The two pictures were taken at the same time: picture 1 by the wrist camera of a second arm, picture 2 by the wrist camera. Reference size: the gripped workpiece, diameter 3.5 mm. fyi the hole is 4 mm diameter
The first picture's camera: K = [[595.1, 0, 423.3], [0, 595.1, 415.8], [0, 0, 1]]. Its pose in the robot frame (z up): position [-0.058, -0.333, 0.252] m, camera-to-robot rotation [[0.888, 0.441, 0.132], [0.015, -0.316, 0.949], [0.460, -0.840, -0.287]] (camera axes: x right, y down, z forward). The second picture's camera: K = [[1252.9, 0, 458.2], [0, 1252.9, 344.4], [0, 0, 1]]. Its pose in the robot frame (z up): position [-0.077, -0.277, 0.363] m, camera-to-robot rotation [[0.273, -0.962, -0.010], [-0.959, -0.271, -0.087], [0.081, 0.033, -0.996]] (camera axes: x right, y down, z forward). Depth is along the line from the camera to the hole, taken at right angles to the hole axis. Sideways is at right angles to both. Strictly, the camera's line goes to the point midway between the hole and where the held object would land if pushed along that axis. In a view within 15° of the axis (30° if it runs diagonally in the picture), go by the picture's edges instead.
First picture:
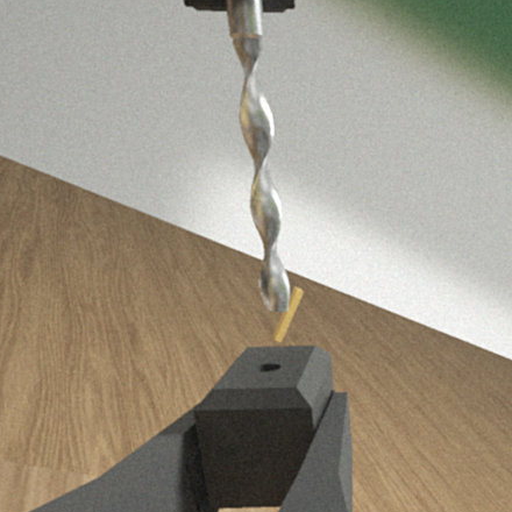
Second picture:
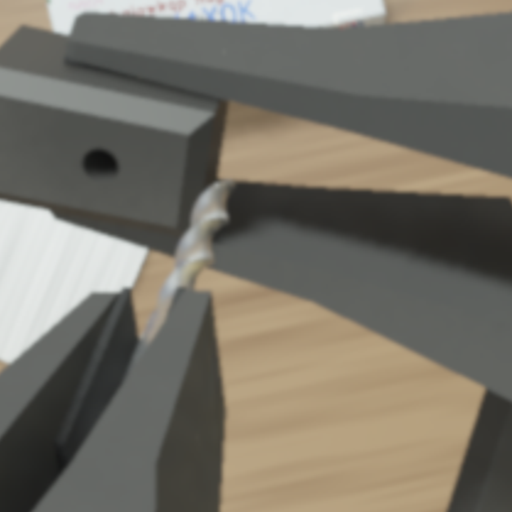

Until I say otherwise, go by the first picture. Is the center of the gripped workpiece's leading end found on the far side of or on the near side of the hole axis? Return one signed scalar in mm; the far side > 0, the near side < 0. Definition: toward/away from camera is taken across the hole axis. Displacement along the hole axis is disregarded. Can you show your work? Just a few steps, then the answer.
The first picture: leading end at x=276, y=309, hole at x=267, y=367
The second picture: leading end at x=220, y=190, hole at x=100, y=165
Let g be the gap along the axis, d the offset away from the first picture's camera, and s the offset to the right in the first picture
s ≈ 2.0 mm
In the first picture it looks 6.8 mm out along the axis: 0.95 g + 0.3 d = 6.8
In the second picture it looks 11.1 mm across the axis (right is positive): -0.82 d - 0.58 s = 11.1
Solving: g = 11.9 mm, d = -15.0 mm
Answer: -15.0
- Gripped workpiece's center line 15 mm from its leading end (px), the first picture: x=262, y=174
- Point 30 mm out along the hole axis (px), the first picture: x=241, y=147
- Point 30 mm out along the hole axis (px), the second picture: x=22, y=292
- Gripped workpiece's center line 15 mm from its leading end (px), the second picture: x=195, y=255
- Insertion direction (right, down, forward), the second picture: [-0.02, -0.50, 0.87]
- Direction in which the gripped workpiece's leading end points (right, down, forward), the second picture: [-0.02, -0.50, 0.87]
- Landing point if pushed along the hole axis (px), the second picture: x=236, y=148
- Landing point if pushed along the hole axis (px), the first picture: x=286, y=401
